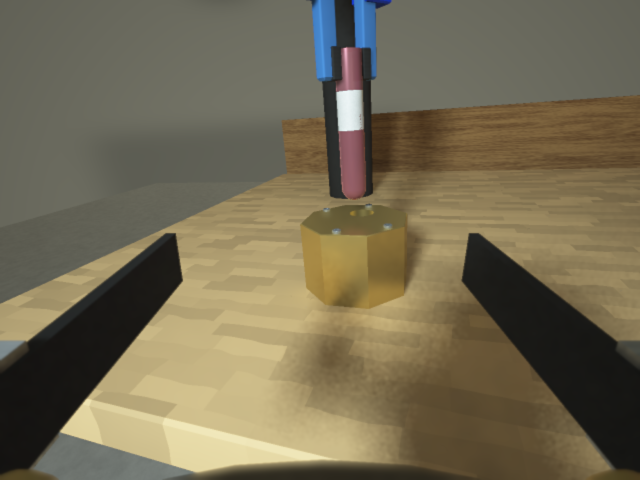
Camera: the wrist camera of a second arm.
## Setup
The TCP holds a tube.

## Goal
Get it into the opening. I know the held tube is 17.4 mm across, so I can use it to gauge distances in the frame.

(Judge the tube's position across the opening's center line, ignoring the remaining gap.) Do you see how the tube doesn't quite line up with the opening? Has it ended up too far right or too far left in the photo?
It's ended up too far left.
